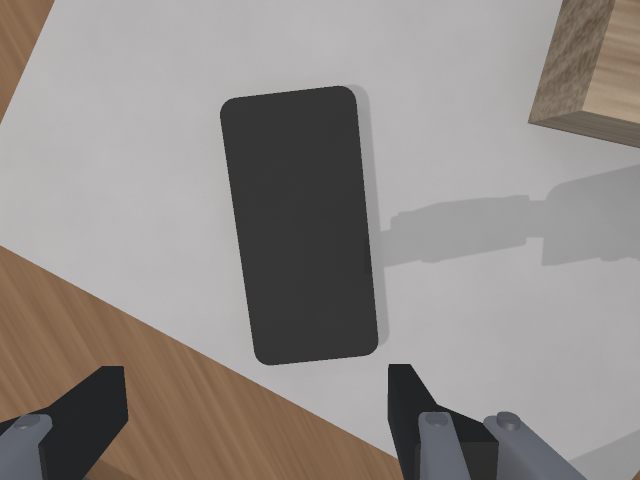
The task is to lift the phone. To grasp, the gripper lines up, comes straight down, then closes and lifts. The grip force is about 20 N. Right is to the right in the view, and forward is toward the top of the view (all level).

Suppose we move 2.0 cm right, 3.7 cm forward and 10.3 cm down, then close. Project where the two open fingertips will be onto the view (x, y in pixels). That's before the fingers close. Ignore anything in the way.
(250, 223) and (396, 222)

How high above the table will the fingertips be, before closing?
0.6 cm

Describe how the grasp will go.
A finger hits the phone on the way in.

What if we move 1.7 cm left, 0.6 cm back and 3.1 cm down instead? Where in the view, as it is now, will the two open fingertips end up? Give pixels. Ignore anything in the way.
(120, 364) and (327, 363)

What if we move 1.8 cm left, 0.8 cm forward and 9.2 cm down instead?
(175, 282) and (324, 280)

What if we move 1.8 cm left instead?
(65, 393) and (326, 392)
